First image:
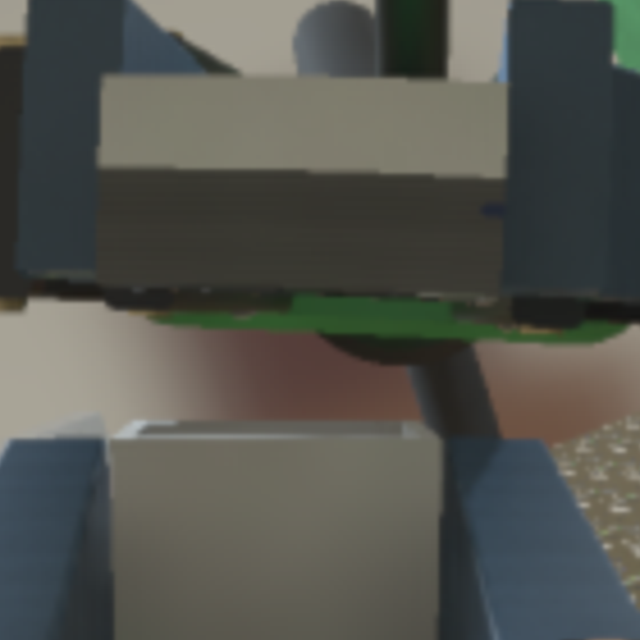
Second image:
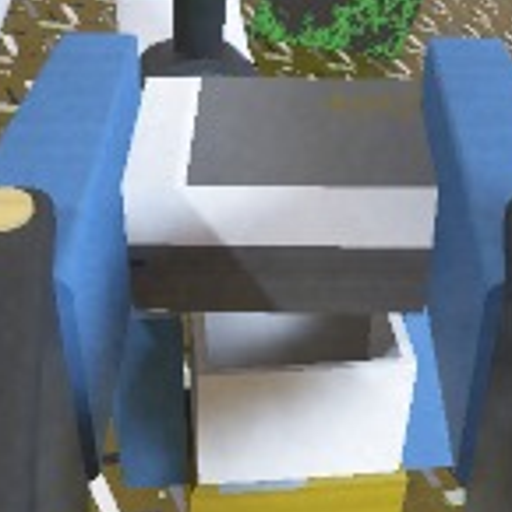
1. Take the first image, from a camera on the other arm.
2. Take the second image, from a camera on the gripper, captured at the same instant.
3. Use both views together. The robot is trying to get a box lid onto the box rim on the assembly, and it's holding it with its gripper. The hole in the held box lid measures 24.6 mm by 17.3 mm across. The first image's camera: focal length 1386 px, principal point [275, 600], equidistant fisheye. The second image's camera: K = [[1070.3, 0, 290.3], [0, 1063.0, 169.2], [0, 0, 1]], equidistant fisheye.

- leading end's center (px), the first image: [310, 294]
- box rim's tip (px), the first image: [275, 428]
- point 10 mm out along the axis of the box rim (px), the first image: [275, 294]
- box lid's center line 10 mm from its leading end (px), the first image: [315, 160]
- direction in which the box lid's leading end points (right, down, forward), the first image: [-0.04, 0.98, 0.21]
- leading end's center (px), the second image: [279, 251]
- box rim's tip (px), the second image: [298, 321]
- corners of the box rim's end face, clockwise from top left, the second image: [188, 281], [386, 272], [417, 363], [197, 376]
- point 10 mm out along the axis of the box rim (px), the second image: [303, 248]
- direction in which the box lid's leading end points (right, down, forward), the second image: [-0.01, 0.84, 0.54]
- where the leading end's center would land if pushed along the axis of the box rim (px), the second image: [275, 324]
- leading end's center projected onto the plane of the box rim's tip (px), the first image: [310, 428]
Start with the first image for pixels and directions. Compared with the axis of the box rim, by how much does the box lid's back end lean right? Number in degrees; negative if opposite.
2
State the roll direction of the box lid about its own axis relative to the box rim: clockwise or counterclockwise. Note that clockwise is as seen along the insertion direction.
clockwise
